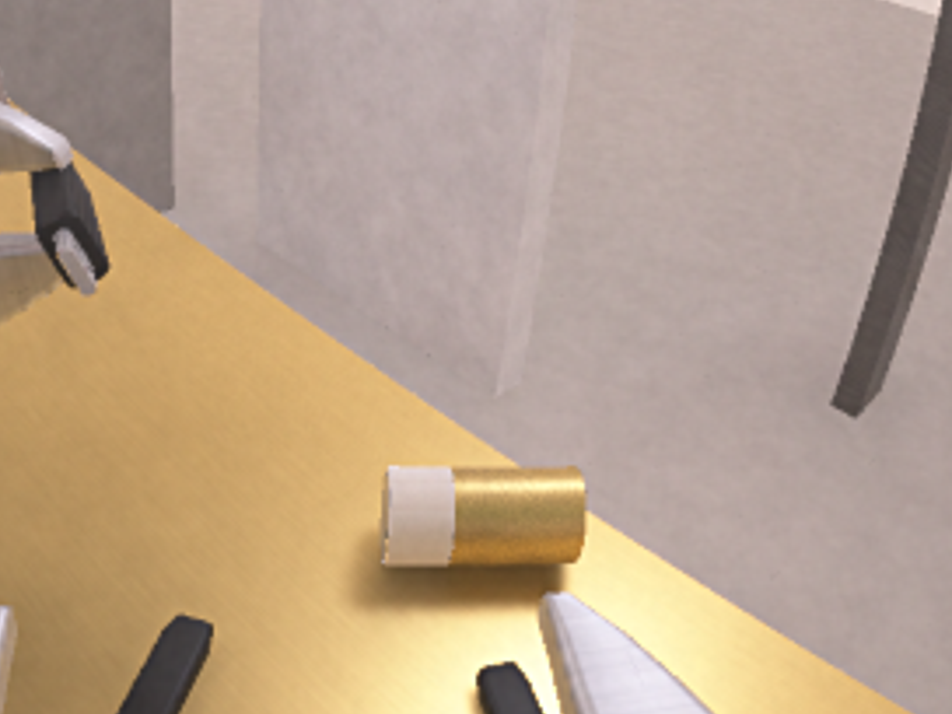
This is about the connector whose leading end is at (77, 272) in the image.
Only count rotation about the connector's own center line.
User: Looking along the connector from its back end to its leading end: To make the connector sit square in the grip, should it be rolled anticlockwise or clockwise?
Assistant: anticlockwise
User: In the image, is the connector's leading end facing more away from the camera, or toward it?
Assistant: toward
